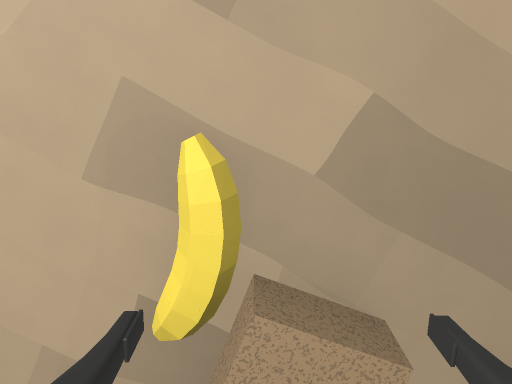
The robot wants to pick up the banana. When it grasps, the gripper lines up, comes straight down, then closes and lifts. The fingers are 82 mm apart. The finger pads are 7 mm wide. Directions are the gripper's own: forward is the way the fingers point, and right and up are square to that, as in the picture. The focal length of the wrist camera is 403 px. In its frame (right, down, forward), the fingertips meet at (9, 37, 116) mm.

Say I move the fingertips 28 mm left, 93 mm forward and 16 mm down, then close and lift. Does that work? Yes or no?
Yes
